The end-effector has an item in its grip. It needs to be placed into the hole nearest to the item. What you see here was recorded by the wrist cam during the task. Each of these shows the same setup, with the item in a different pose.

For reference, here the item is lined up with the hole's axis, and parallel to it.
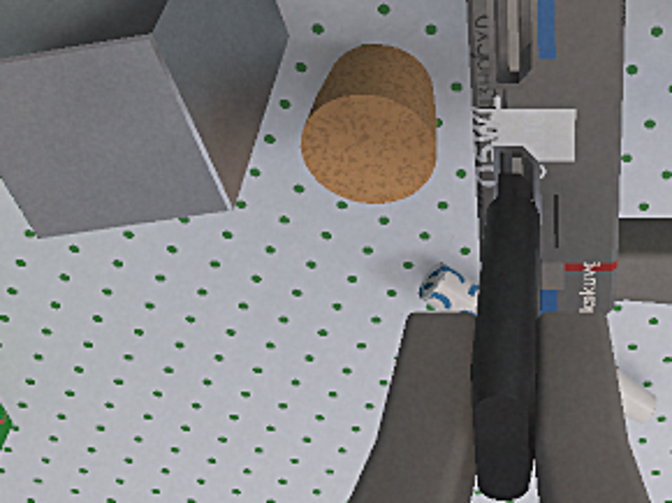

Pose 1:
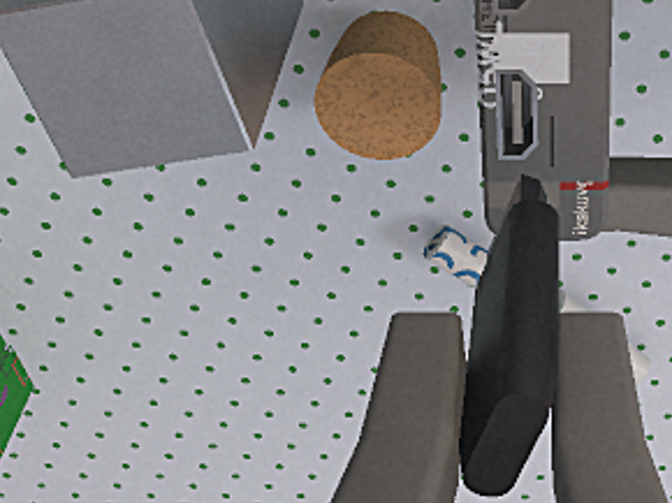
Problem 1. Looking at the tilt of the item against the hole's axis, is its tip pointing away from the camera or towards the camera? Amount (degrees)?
0 degrees
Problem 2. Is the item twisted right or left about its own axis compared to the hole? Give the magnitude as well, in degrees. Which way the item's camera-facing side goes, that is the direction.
22 degrees right
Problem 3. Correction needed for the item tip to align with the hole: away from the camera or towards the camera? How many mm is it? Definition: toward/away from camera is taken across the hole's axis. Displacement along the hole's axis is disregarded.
2.0 mm towards
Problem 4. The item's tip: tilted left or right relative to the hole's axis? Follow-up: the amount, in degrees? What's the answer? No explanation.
0 degrees
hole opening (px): (517, 115)
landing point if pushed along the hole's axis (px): (524, 127)
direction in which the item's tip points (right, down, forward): [0.01, -0.56, 0.83]

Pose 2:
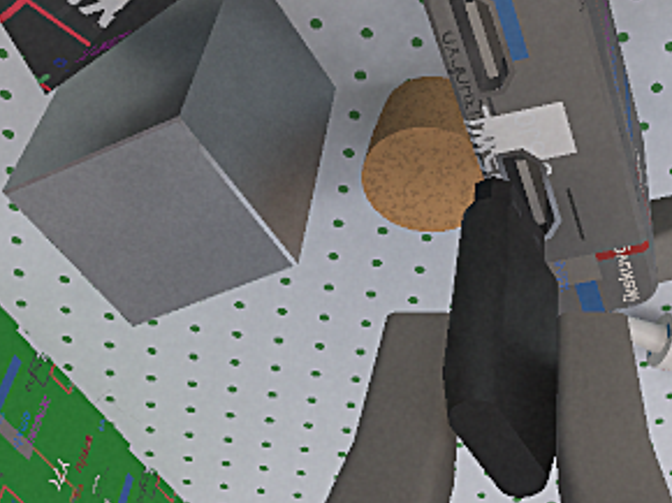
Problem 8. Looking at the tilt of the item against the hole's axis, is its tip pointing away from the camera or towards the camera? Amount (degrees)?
0 degrees
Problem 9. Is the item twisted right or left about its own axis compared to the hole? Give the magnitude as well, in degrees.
12 degrees left
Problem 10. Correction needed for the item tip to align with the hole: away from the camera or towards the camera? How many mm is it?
0.9 mm away
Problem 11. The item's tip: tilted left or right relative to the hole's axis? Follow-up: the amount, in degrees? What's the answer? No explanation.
0 degrees
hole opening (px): (530, 195)
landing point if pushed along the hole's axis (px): (515, 189)
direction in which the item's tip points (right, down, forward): [0.01, -0.58, 0.81]

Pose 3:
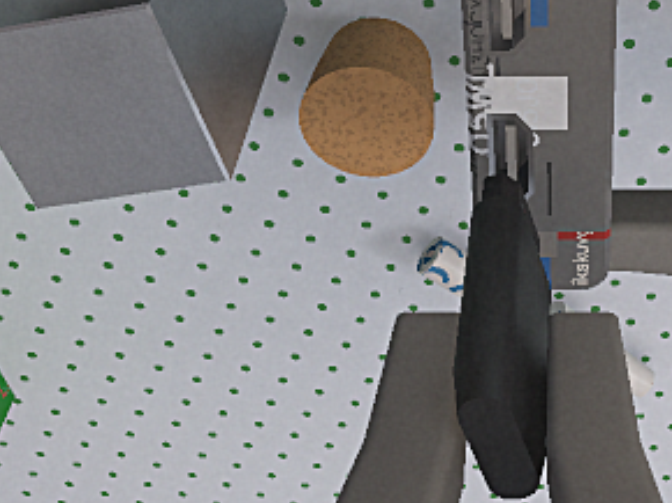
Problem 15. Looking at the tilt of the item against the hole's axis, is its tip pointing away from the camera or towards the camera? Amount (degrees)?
1 degree away
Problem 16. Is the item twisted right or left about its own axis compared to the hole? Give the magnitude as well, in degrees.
15 degrees left
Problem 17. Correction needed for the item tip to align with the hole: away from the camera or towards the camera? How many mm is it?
2.9 mm towards
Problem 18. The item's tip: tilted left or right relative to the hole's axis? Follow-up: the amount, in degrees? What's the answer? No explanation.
0 degrees
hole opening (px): (511, 162)
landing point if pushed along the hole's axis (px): (517, 179)
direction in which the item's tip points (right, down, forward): [0.01, -0.58, 0.81]

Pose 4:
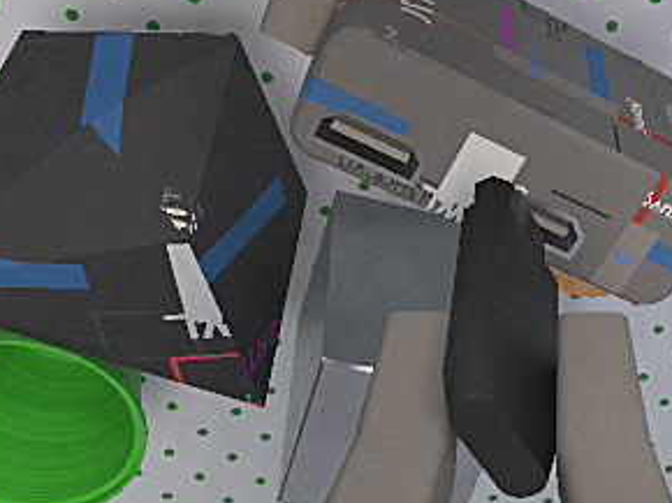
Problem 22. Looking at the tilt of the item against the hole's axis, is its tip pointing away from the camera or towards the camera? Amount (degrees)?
4 degrees towards
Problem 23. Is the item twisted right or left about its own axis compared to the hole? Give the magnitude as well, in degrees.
34 degrees right
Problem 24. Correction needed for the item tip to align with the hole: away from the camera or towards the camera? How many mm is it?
1.5 mm away
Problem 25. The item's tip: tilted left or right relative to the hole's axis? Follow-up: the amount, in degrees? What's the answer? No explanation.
2 degrees right
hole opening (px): (532, 220)
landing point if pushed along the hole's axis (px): (514, 211)
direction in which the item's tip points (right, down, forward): [0.01, -0.58, 0.81]

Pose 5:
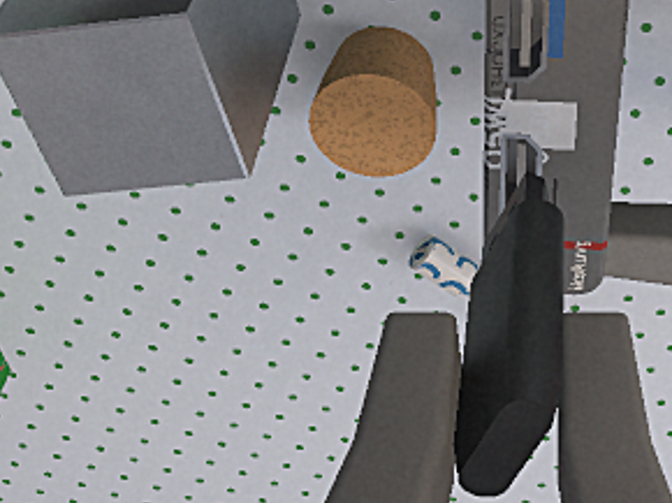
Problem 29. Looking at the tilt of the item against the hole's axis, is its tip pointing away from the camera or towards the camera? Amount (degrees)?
1 degree away
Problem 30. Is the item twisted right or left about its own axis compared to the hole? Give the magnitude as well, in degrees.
24 degrees right
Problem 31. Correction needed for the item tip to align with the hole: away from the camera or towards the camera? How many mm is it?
8.0 mm away
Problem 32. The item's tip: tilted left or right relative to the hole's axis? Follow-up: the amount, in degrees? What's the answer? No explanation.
0 degrees
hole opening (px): (520, 177)
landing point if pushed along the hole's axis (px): (523, 133)
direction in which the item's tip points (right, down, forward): [0.01, -0.58, 0.81]

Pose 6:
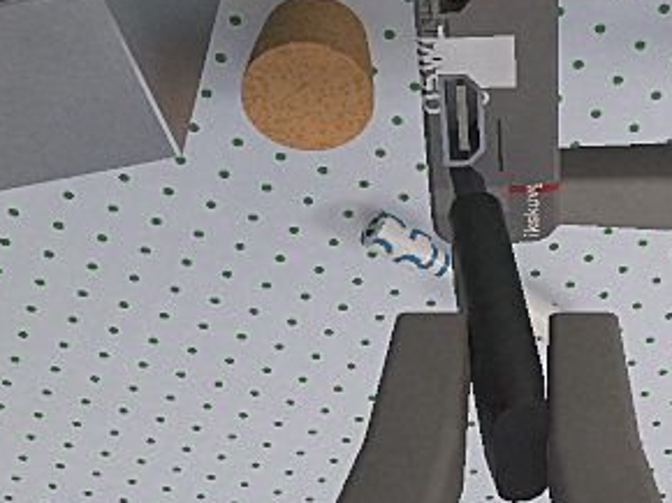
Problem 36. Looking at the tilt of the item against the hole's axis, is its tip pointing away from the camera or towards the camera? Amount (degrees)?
2 degrees towards
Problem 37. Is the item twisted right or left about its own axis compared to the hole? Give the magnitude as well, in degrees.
0 degrees
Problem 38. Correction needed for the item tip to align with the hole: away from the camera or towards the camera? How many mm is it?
1.5 mm towards
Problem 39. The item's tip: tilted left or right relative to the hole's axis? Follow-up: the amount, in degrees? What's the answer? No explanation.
7 degrees left
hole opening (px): (462, 120)
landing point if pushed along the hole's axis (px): (466, 129)
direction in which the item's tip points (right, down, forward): [-0.19, -0.62, 0.76]
